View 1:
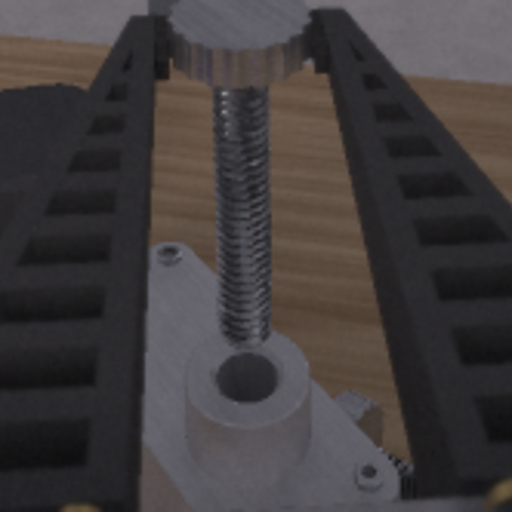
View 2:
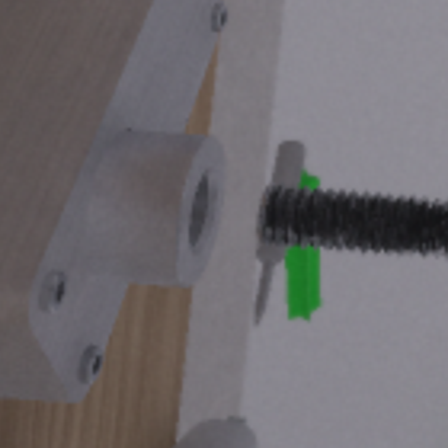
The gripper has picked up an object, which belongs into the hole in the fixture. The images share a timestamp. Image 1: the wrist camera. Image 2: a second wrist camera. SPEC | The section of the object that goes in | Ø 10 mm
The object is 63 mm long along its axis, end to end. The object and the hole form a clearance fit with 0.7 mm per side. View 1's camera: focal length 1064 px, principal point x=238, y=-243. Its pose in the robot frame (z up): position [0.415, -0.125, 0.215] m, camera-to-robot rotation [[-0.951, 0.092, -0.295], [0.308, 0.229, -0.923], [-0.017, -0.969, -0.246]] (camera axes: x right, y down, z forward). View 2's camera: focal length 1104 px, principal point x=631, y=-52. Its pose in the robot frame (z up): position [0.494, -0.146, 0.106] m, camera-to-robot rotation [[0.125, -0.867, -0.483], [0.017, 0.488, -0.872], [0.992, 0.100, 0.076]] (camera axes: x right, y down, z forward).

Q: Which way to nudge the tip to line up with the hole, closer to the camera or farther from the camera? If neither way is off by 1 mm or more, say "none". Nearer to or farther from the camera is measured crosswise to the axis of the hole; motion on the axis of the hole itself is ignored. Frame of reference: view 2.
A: none
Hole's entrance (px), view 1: x=247, y=372
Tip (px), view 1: x=245, y=329
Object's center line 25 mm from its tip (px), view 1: x=243, y=211
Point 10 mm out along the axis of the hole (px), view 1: x=246, y=327
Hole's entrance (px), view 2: x=203, y=210
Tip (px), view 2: x=264, y=213
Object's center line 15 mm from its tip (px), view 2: x=361, y=221
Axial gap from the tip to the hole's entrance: 9.3 mm
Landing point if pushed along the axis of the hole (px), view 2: x=204, y=208
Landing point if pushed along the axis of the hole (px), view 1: x=245, y=371
